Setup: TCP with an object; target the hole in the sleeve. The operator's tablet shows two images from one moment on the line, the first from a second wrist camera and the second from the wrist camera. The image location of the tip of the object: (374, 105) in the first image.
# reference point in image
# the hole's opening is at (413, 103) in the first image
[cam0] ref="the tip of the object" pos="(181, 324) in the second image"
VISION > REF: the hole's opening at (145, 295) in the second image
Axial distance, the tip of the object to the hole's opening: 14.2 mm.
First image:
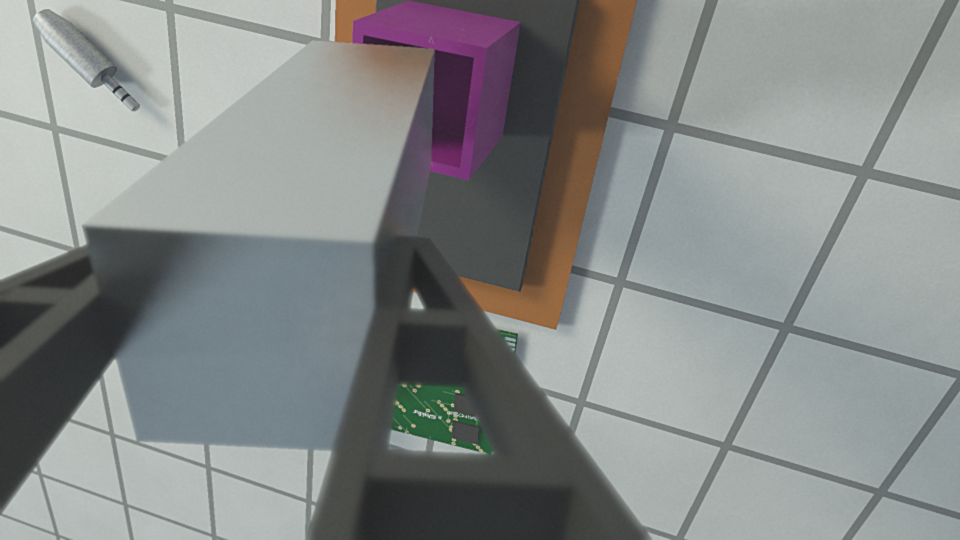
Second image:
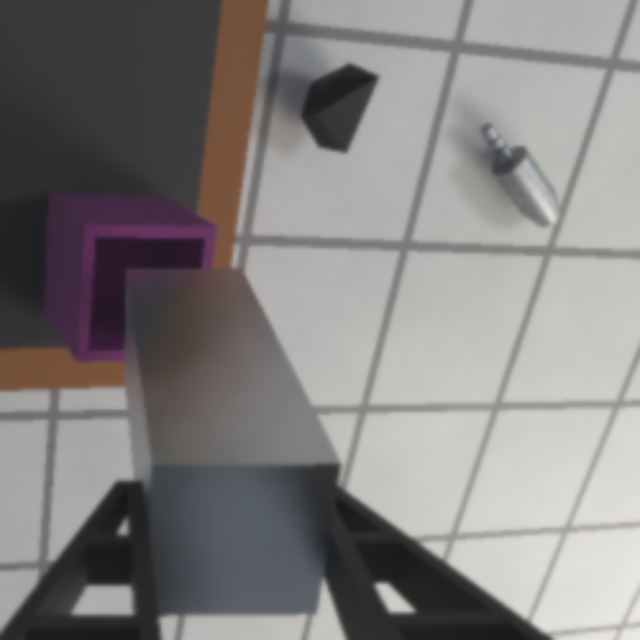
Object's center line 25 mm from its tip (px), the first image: (354, 142)
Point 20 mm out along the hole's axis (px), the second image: (174, 322)
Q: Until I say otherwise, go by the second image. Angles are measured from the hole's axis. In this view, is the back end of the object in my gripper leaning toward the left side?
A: Yes
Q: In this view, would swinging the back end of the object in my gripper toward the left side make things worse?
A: Yes
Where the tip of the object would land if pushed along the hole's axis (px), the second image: (160, 306)
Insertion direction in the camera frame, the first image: [0.25, -0.48, 0.84]
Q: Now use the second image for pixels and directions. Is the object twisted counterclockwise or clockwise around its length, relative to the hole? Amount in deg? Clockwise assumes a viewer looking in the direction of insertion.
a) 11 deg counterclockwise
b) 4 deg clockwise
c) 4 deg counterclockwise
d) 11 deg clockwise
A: c
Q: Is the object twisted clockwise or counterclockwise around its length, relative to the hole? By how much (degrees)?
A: 4 deg counterclockwise
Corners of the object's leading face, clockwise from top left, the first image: (312, 40), (434, 48), (431, 164), (318, 157)
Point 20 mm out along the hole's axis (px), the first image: (380, 128)
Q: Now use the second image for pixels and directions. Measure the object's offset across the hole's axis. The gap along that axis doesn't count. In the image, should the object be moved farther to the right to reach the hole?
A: No
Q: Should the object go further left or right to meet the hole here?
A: left
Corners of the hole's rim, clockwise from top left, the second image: (95, 237), (205, 238), (191, 348), (88, 351)
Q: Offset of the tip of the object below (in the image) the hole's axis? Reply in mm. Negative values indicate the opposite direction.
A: 3
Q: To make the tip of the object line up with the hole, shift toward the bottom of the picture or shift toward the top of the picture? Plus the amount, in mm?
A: 3 mm up
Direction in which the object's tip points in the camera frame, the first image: [0.00, -0.49, 0.87]
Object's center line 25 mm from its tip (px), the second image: (192, 368)
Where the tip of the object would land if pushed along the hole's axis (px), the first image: (398, 89)
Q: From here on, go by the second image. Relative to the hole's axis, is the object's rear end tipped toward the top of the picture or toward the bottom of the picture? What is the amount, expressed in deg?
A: 1 deg down
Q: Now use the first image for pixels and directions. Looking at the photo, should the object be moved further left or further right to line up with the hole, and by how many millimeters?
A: Further right, 3 mm
